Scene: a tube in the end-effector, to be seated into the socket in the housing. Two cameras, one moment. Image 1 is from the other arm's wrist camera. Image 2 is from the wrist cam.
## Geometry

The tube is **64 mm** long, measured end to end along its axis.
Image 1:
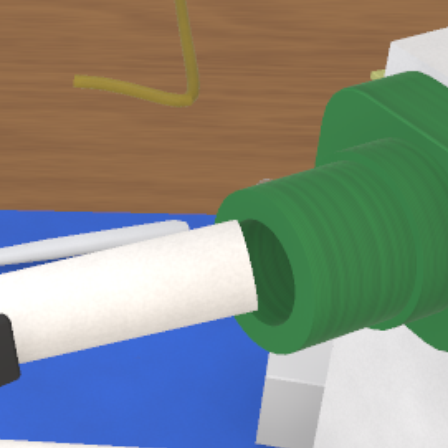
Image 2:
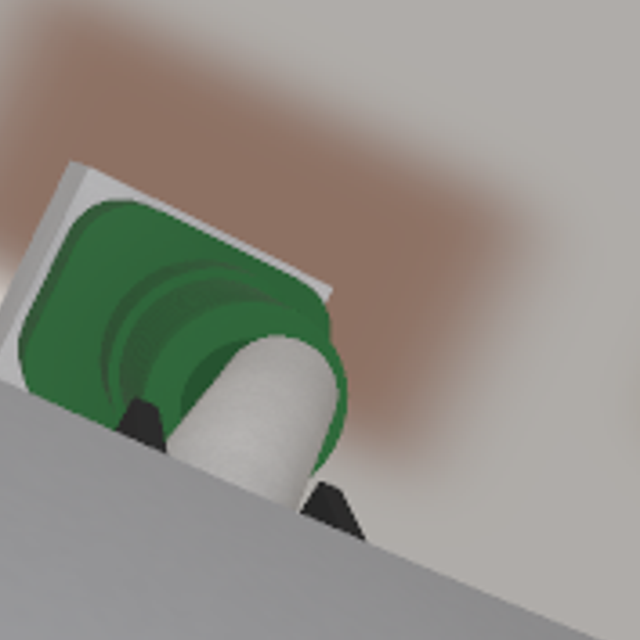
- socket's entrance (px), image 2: (247, 406)
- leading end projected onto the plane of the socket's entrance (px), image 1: (268, 257)

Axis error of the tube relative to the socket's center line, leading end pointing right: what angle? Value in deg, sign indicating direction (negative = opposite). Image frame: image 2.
26

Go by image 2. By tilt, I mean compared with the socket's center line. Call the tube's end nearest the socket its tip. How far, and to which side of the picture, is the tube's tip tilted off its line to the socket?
26° to the right

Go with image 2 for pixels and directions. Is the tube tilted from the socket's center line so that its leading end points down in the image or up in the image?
up

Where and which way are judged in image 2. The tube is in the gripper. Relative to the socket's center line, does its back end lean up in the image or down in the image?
down
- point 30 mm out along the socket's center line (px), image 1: (135, 312)
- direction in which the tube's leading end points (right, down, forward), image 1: [0.97, -0.22, -0.10]
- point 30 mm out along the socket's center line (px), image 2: (303, 462)
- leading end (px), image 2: (279, 393)
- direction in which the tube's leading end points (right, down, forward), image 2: [0.34, -0.19, 0.92]

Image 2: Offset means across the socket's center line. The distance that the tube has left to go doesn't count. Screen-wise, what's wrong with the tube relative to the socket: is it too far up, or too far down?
It's too far up on the screen.

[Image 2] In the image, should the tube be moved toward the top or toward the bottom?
Bottom
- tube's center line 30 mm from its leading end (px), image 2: (243, 455)
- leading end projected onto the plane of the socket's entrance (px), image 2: (270, 384)
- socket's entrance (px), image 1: (260, 272)
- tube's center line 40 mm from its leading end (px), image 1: (52, 309)
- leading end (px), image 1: (246, 264)

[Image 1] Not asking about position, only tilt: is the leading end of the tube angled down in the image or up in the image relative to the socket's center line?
down

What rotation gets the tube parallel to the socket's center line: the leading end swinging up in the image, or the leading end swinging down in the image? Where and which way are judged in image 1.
up
